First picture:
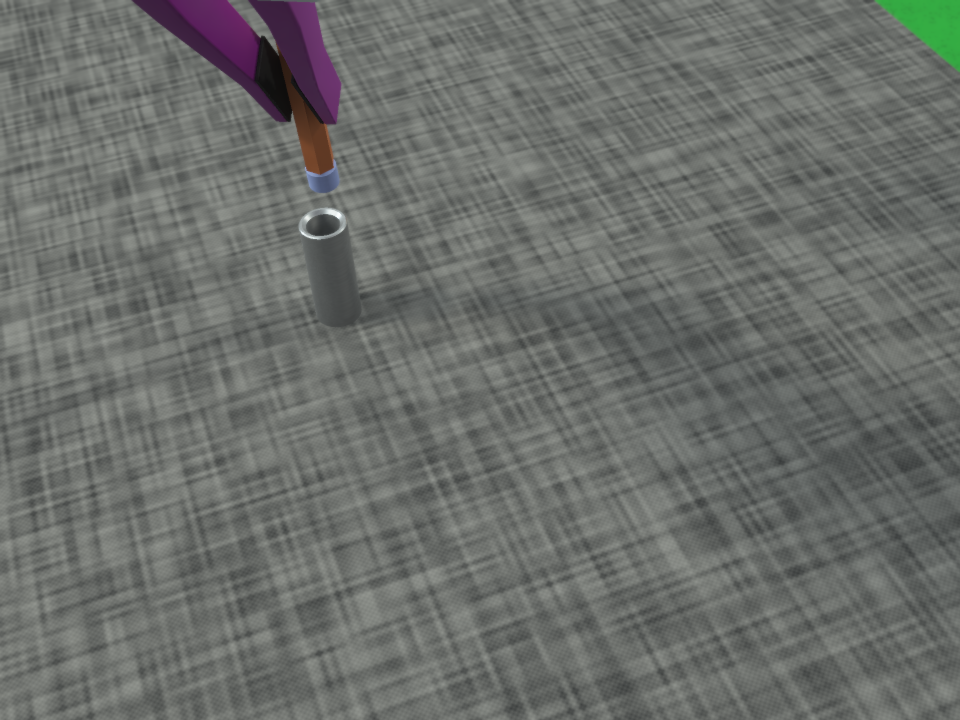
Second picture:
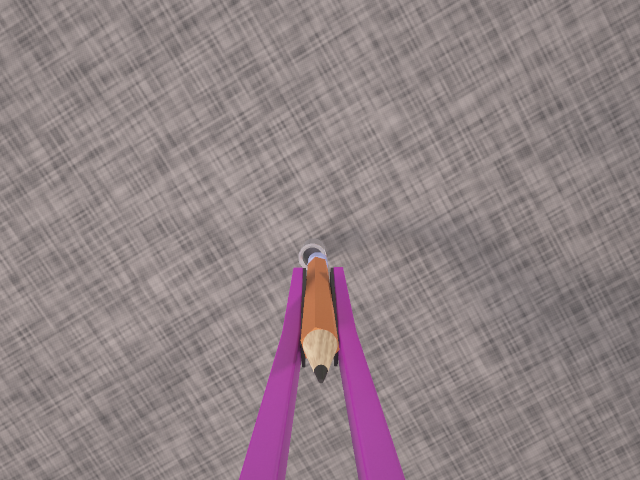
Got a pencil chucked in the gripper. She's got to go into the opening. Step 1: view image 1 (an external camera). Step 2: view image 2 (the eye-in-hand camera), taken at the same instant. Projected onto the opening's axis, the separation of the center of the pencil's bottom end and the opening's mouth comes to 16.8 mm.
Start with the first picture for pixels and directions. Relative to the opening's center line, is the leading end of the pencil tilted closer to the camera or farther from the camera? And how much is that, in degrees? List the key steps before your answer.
Leading end at [324, 184]
30 mm back along its center line: [309, 117]
If it were straight, that would be at [311, 110]
The difference has a component of 5.9 px closer to the camera
At about 1.77 px/mm, that's 5.9 / 1.77 = 3.3 mm
Its back end leans asin(3.3 / 30) = 6° that way, so its leading end points farther from the camera
Answer: Farther, 6°

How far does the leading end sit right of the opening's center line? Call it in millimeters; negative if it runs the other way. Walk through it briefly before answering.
Leading end at [324, 184], opening at [322, 222]
Gap along the axis ≈ 16.8 mm
Pushed straight in, it lands at [331, 222]
Its miss has a component of 8.8 px right
Scale that way ≈ 2.86 px/mm
Offset = 8.8 / 2.86 = 3.1 mm
Answer: 3.1

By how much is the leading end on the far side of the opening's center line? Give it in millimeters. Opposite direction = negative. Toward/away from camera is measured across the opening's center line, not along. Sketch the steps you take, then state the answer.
Leading end at [324, 184], opening at [322, 222]
Gap along the axis ≈ 16.8 mm
Pushed straight in, it lands at [331, 222]
Its miss has a component of 1.2 px closer to the camera
Scale that way ≈ 1.8 px/mm
Offset = 1.2 / 1.8 = 0.7 mm
Answer: -0.7
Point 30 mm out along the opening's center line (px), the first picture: [309, 153]
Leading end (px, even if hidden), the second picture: [317, 261]
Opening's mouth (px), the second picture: [312, 257]
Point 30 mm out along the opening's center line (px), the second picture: [311, 266]
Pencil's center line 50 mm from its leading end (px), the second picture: [318, 297]
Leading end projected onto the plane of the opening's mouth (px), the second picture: [317, 256]

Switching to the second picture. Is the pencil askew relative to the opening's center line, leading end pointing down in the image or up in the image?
Up

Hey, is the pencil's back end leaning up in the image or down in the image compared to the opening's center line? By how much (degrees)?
Down, 7°

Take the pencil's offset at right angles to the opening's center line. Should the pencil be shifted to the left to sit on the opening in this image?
Yes

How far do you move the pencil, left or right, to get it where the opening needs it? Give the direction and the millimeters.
3.1 mm left
